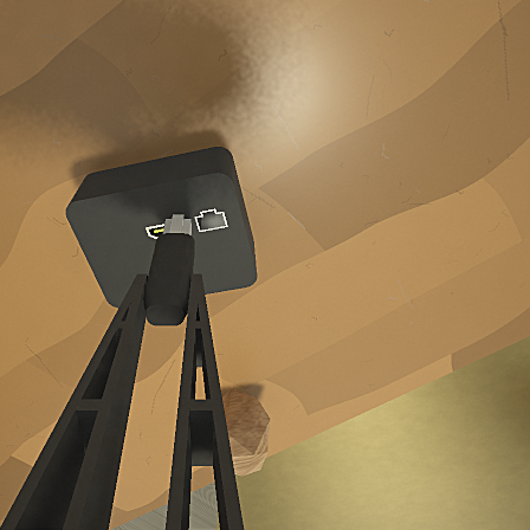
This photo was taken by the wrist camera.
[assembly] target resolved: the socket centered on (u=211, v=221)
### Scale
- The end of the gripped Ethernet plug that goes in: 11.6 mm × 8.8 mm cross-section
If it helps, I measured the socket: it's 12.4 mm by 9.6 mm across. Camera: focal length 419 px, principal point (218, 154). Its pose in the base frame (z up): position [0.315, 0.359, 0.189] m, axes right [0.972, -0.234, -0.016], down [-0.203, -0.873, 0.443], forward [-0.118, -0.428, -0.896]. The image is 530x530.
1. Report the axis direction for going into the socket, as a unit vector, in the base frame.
[0.00, 0.00, -1.00]
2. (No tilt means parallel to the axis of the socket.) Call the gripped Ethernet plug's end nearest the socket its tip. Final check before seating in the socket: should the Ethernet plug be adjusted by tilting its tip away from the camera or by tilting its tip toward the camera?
It should be adjusted by tilting its tip 2° toward the camera.
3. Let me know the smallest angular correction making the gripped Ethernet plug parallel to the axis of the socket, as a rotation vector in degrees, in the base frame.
[1, -1, 0]
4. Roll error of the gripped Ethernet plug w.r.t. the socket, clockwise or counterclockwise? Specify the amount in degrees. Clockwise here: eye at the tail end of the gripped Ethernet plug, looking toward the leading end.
clockwise, 14°
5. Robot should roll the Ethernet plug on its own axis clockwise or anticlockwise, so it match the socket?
anticlockwise
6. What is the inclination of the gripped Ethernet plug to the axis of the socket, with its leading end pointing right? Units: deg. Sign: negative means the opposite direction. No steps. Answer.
-1
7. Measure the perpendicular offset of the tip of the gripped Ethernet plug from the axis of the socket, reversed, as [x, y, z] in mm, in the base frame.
[14.4, -3.9, 0.0]
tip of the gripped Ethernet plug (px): (178, 224)
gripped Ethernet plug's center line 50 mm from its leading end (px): (166, 305)
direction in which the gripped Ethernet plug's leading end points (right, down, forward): [0.00, -0.42, 0.91]
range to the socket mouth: 19.8 cm
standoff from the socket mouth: 3.0 mm
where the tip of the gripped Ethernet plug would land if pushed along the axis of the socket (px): (179, 220)
